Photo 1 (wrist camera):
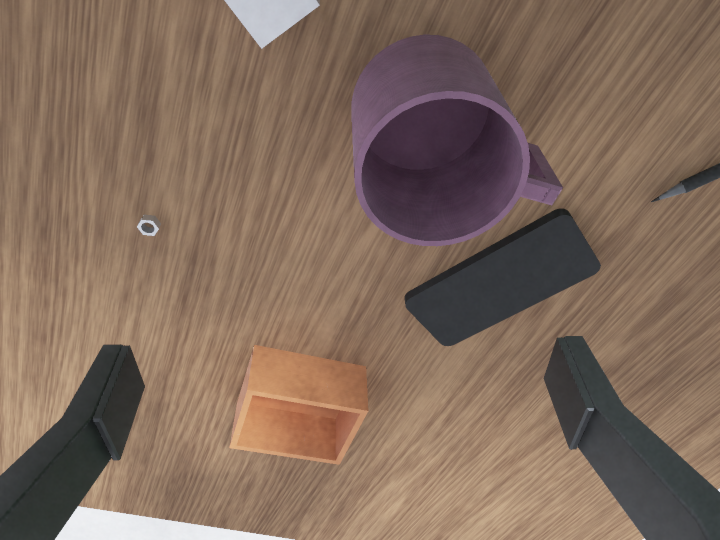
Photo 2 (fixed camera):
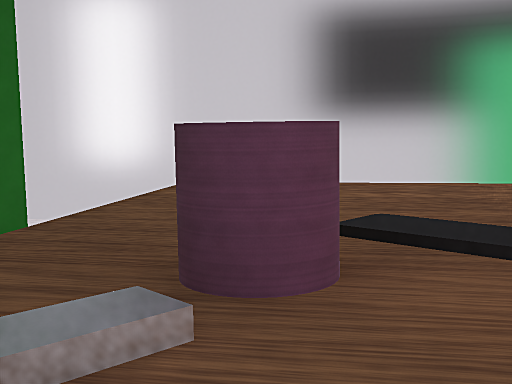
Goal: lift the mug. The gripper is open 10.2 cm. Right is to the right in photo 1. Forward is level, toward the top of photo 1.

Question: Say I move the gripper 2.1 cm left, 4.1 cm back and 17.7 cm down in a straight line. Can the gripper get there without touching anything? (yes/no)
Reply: yes
